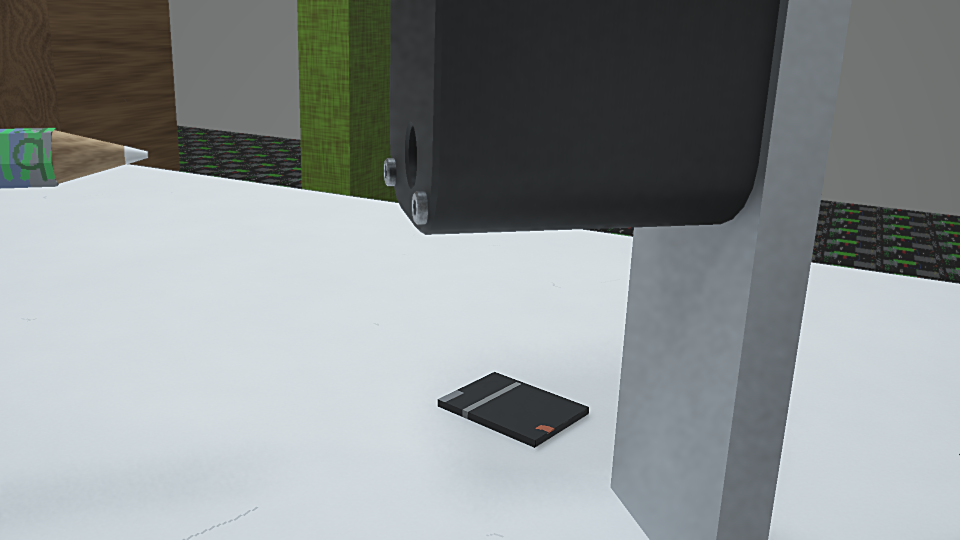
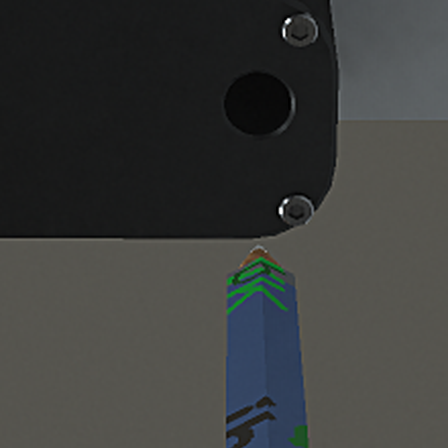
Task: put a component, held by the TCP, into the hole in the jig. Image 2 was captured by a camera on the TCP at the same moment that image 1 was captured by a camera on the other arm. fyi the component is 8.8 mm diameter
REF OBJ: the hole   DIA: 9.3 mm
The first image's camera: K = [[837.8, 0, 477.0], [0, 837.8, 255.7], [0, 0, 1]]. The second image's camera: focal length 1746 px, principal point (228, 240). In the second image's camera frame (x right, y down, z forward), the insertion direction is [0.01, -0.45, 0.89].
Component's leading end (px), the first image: (147, 154)
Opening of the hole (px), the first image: (410, 155)
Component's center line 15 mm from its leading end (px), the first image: (33, 157)
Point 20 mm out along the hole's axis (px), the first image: (278, 156)
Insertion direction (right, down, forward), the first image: [0.97, -0.04, 0.26]
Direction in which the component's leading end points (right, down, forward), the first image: [0.95, -0.06, 0.30]
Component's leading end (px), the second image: (258, 248)
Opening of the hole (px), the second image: (257, 105)
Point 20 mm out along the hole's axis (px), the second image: (258, 164)
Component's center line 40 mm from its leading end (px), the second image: (265, 415)
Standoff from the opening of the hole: 38.4 mm
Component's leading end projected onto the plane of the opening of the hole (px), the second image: (257, 123)
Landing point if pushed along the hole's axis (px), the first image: (407, 152)
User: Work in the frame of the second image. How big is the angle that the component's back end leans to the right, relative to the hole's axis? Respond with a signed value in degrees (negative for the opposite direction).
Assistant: 1
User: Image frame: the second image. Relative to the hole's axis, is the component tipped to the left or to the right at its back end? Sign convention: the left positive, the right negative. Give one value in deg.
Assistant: -1
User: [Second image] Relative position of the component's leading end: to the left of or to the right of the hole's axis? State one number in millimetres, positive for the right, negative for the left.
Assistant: -0.1
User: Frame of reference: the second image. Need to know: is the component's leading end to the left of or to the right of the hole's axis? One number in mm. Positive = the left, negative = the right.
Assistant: 0.1
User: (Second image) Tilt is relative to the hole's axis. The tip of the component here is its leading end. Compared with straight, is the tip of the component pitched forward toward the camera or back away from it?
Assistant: The tip is pitched back away from the camera.
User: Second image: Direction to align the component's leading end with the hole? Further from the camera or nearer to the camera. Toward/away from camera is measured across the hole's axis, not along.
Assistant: Nearer
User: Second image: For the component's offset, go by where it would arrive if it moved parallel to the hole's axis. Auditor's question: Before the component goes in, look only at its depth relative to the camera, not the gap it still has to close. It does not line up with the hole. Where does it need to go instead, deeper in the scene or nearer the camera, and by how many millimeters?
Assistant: Nearer the camera, 2.6 mm
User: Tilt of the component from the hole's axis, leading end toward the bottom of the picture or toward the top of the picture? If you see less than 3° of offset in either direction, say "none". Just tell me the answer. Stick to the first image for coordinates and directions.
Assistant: none
